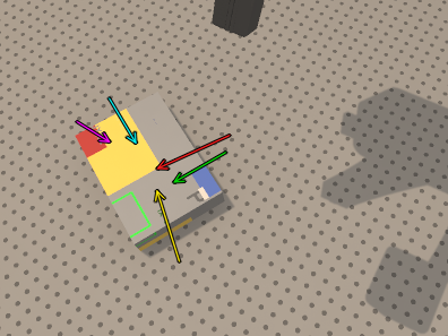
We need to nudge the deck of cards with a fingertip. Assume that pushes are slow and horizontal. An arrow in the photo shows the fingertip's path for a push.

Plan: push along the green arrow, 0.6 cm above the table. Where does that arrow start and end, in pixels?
From (225, 152) to (174, 181)

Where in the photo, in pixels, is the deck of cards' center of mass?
(149, 168)

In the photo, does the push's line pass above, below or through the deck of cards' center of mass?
Below it

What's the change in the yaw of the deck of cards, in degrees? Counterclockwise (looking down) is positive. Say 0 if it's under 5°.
-17
